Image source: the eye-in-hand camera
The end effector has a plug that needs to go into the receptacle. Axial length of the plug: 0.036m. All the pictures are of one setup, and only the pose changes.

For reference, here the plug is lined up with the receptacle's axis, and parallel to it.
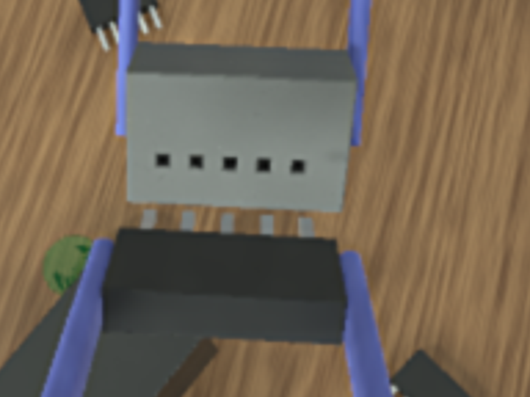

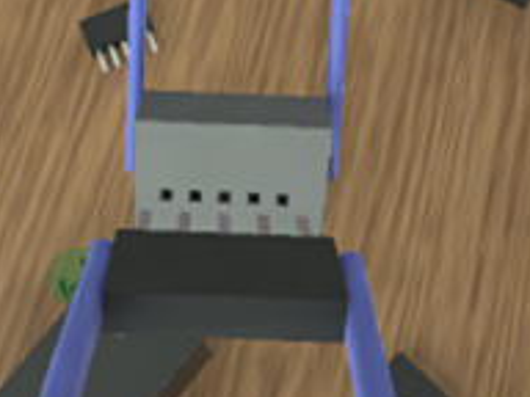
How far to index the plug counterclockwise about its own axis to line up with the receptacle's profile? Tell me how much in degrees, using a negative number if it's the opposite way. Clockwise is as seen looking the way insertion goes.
0.0
